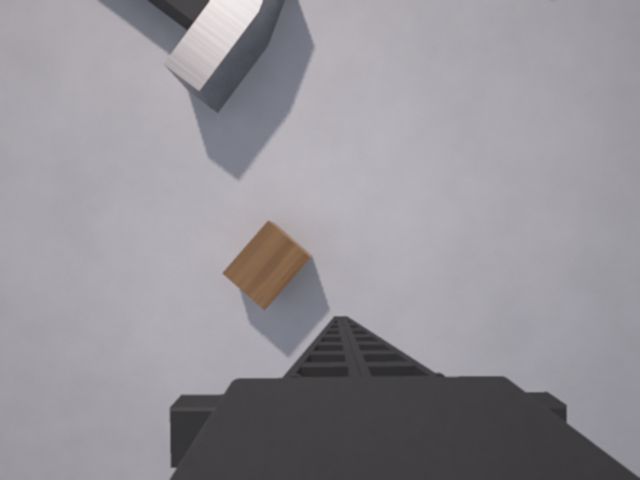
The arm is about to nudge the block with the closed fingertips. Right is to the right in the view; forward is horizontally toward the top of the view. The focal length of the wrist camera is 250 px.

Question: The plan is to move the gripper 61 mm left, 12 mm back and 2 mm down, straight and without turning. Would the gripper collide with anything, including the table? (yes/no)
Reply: no
